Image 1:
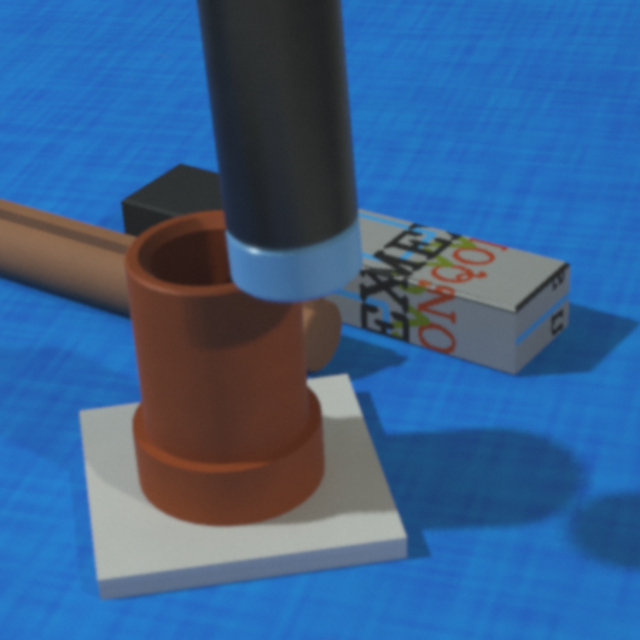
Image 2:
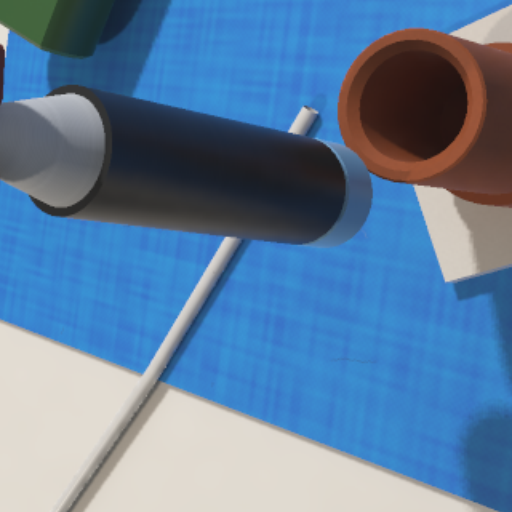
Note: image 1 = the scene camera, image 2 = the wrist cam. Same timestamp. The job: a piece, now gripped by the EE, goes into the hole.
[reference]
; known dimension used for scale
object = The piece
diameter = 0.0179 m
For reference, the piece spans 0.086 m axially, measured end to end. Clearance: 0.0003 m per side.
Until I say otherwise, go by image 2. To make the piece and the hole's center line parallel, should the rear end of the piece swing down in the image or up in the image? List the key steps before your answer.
Leading end at (326, 195)
50 mm back along its center line: (119, 159)
If it were straight, that would be at (119, 173)
The difference has a component of 13.1 px up in the image
At about 7.14 px/mm, that's 13.1 / 7.14 = 1.8 mm
Its rear end leans asin(1.8 / 50) = 2° that way, so its leading end points down in the image
=> down
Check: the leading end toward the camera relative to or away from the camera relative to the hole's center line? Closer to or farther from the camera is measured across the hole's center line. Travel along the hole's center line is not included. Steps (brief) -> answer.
Image 2: leading end at (326, 195), hole at (406, 105)
Image 1: leading end at (297, 272), hole at (210, 249)
Let g be the gap along the axis, d the offset away from image 2's camera, and s the offset downward in image 2
s ≈ 16.8 mm
In image 2 it looks 8.5 mm out along the axis: 0.5 g + 0.86 d - 0.08 s = 8.5
In image 1 it looks -4.3 mm out along the axis: 0.88 g - 0.43 d - 0.19 s = -4.3
Solving: g = 3.4 mm, d = 9.5 mm
=> away
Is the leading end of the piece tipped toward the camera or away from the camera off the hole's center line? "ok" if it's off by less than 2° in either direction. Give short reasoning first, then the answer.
Leading end at (326, 195)
50 mm back along its center line: (119, 159)
If it were straight, that would be at (119, 173)
The difference has a component of 1.6 px away from the camera
At about 5.23 px/mm, that's 1.6 / 5.23 = 0.3 mm
Its rear end leans asin(0.3 / 50) = 0° that way
=> ok
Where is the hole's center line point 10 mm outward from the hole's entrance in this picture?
(372, 97)
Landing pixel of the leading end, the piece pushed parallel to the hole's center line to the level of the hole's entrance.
(338, 196)
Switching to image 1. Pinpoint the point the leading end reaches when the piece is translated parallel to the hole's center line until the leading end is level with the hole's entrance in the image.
(298, 294)
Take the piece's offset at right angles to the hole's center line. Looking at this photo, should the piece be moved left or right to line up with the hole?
It should be moved left.
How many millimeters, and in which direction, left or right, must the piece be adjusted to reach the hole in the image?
11.8 mm, left
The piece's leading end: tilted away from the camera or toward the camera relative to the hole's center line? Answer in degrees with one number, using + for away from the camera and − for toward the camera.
0
